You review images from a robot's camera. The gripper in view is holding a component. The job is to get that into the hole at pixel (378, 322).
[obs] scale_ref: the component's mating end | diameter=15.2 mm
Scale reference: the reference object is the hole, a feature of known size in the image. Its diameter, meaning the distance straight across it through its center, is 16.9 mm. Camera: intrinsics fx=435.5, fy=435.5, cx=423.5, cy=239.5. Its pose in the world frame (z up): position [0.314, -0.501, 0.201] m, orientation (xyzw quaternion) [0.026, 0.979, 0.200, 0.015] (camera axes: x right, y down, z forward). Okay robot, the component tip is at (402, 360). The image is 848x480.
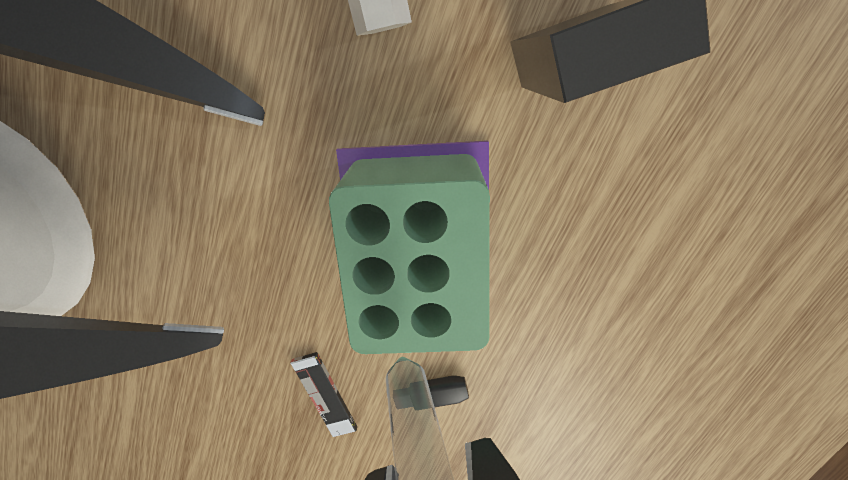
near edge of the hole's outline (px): (381, 305)
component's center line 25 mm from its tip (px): (409, 396)
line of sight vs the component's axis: 29 degrees
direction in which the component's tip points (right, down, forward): [-0.14, -0.23, 0.96]
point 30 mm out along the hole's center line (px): (369, 370)
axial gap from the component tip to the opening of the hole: 9.6 mm
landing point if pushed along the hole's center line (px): (403, 346)
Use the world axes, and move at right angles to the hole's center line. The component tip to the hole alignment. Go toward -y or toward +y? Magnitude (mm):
-y, 12.5 mm
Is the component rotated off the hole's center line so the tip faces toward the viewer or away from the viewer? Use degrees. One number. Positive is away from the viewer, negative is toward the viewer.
11
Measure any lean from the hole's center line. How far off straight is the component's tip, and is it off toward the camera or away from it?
11°, away from the camera
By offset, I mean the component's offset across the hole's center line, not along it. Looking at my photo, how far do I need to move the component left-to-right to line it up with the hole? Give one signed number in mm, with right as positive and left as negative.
-11.9 mm
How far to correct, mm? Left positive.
11.9 mm
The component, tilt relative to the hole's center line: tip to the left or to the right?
left
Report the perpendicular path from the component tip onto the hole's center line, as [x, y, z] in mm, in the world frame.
[9.5, -12.5, 0.0]
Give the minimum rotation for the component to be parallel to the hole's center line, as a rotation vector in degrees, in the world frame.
[-9, 10, 0]
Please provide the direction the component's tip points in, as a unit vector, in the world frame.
[0.17, 0.16, -0.97]
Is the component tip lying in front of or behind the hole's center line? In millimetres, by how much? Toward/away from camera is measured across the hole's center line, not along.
behind, 10.2 mm
